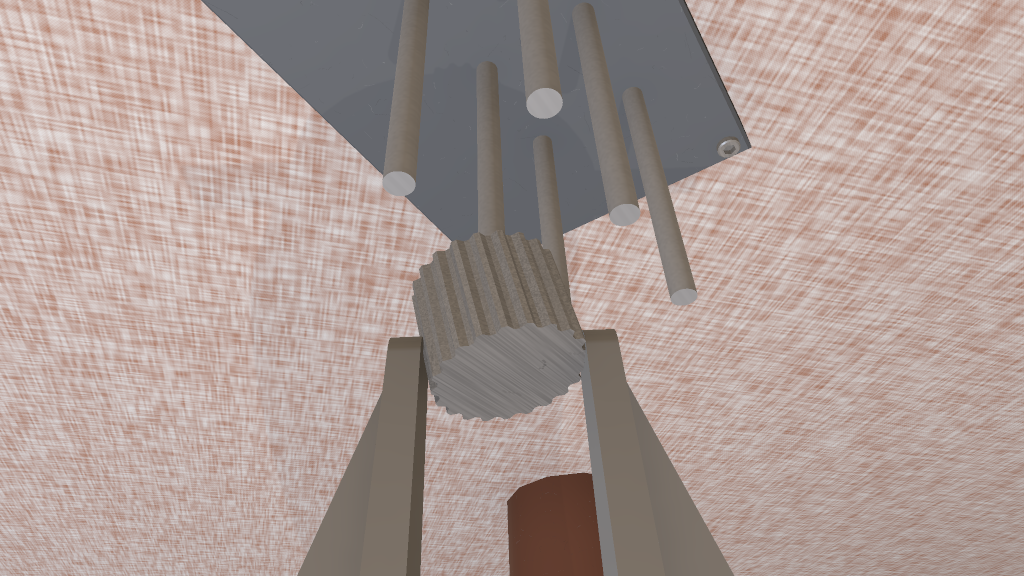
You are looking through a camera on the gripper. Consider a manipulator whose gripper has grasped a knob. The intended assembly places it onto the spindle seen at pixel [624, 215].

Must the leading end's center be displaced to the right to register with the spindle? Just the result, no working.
yes
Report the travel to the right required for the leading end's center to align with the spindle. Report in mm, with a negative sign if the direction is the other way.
25
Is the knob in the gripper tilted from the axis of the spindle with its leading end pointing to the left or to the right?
left
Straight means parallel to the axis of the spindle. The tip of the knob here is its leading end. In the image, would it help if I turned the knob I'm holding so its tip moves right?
Yes
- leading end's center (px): (485, 284)
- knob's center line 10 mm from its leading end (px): (498, 331)
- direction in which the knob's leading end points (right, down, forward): [-0.24, -0.73, 0.64]
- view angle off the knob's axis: 49 degrees
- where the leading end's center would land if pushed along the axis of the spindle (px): (483, 228)
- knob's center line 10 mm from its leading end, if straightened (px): (485, 333)
